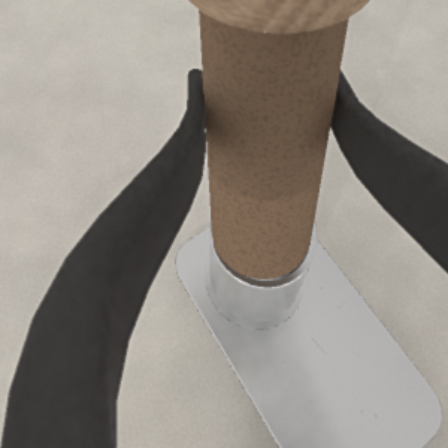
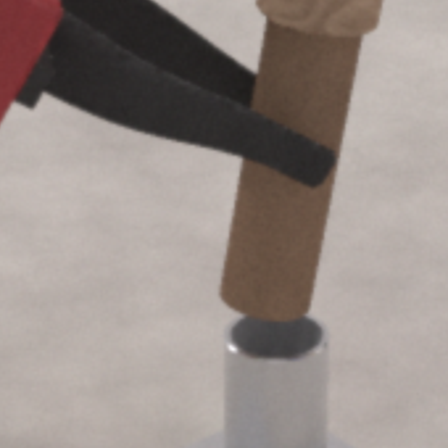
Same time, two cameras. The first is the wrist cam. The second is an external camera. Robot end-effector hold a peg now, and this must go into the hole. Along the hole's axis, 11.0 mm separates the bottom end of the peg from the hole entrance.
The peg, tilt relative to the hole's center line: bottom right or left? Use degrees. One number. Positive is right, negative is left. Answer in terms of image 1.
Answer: 4
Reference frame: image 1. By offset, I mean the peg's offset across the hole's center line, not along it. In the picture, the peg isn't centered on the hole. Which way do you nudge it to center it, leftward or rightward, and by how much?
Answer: Rightward, 0.7 mm
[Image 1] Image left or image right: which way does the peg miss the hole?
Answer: Image left
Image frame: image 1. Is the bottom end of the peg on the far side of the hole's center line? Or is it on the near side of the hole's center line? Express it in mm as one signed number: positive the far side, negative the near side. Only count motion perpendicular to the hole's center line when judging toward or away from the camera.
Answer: -3.8
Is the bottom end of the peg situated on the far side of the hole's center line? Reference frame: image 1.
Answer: no
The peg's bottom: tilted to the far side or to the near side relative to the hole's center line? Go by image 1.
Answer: near side
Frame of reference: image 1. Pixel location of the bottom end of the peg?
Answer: x=261, y=229
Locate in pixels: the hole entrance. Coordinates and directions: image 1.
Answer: x=263, y=230
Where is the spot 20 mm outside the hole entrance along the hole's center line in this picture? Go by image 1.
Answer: x=268, y=204
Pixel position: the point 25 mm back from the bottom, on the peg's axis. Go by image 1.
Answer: x=263, y=178
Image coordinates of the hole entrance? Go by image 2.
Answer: x=276, y=333
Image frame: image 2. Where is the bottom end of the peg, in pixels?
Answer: x=264, y=299
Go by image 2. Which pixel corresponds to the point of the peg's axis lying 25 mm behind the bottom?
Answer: x=278, y=224
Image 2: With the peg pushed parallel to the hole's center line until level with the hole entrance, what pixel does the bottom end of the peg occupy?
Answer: x=264, y=331
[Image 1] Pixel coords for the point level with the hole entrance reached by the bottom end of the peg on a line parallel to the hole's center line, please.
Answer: x=258, y=242
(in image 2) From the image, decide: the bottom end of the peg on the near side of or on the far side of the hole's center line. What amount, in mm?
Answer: 1.2 mm to the far side
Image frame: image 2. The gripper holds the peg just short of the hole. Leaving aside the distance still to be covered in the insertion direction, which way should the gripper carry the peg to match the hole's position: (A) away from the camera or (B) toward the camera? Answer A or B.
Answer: B
